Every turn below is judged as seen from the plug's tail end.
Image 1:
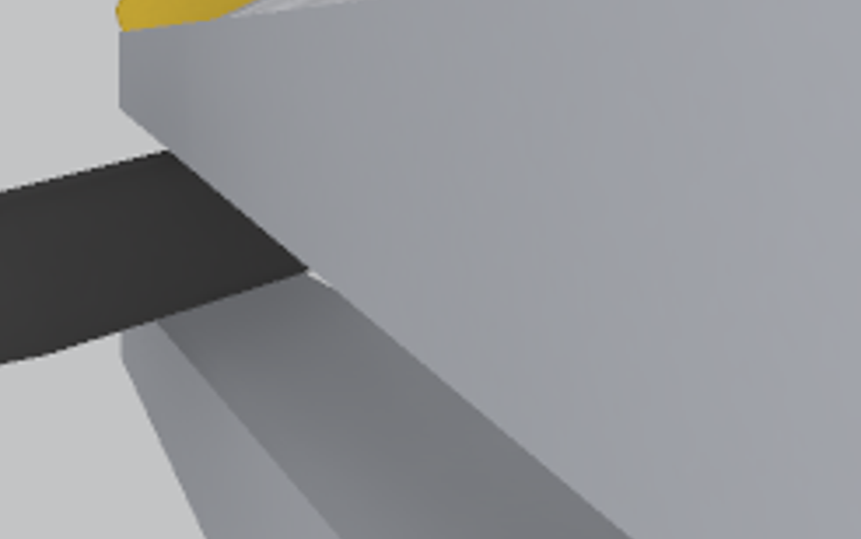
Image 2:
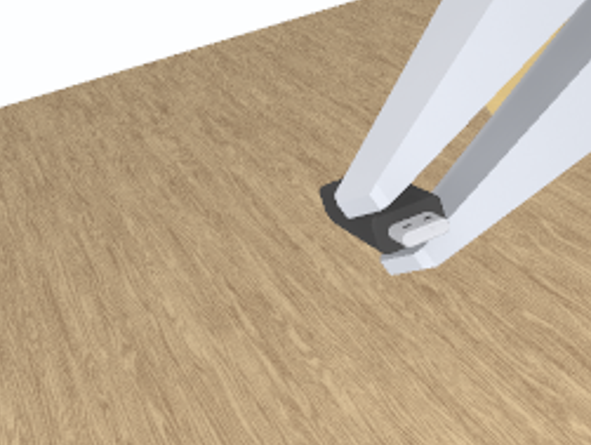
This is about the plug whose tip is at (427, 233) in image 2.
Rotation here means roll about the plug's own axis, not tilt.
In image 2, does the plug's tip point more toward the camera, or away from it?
toward

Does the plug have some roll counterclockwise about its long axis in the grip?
yes
